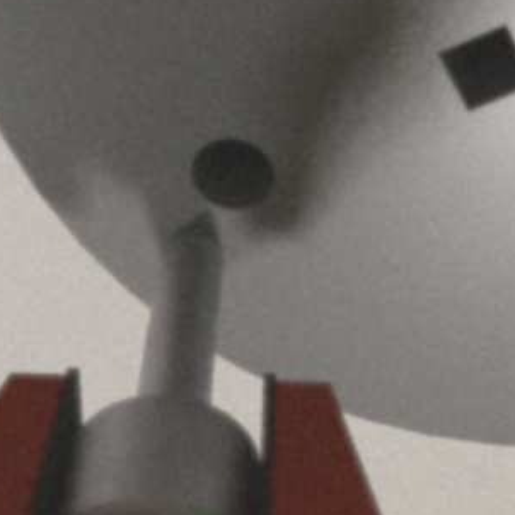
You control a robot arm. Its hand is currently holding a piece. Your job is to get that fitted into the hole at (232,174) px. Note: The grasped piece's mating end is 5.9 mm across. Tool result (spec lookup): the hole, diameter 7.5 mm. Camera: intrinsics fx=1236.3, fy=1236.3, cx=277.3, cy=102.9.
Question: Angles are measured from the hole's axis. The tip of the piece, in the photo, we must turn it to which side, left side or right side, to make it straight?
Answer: right
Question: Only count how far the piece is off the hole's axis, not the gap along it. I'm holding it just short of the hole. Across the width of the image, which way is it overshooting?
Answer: To the left.
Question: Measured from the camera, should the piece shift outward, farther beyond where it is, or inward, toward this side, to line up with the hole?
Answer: Inward
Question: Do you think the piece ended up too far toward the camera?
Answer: No
